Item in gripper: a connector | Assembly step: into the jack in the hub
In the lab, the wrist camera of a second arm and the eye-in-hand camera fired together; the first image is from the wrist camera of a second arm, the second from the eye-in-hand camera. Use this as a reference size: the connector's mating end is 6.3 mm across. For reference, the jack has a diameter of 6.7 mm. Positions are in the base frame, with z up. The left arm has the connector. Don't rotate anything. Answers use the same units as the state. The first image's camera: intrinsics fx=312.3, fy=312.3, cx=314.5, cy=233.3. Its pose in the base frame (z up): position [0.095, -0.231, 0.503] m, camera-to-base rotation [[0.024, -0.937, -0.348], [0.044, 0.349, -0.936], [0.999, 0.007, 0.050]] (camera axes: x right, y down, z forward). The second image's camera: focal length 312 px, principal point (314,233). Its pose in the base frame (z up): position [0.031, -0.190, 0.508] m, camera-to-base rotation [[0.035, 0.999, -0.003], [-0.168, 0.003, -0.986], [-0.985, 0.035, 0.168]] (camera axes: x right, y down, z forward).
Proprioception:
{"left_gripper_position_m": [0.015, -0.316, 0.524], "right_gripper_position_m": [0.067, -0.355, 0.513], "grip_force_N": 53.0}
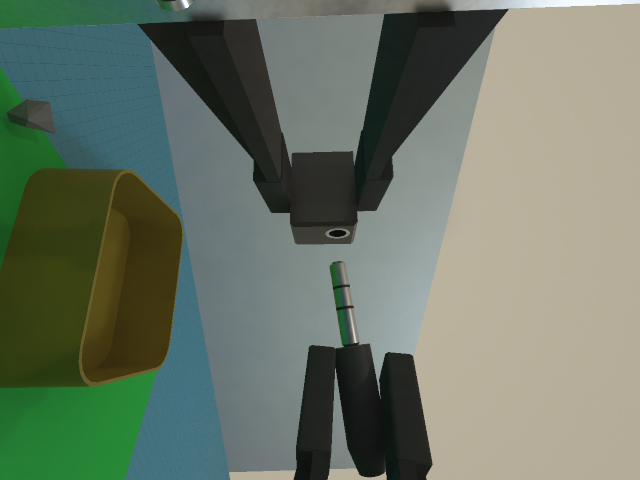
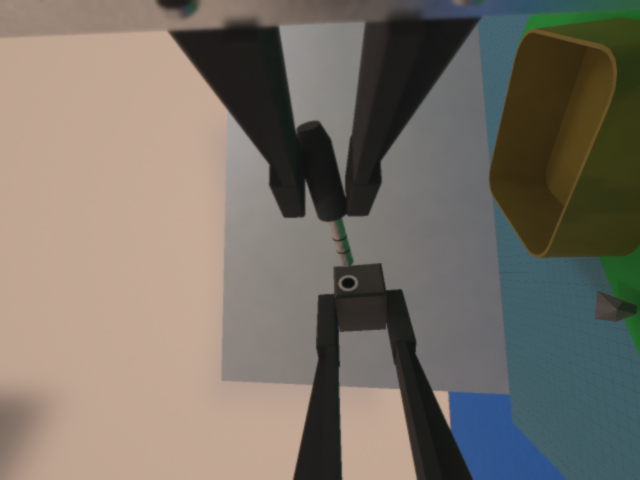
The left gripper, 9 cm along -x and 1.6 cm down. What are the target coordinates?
[-0.075, -0.316, 0.508]
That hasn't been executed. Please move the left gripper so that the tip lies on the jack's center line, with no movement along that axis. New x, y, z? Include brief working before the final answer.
Now at [0.015, -0.316, 0.524]
Move by [0.002, 0.003, 0.000]
x: 0.015 + 0.002 = 0.017
y: -0.316 + 0.003 = -0.313
z: 0.524 + 0.000 = 0.524
Answer: [0.017, -0.313, 0.524]
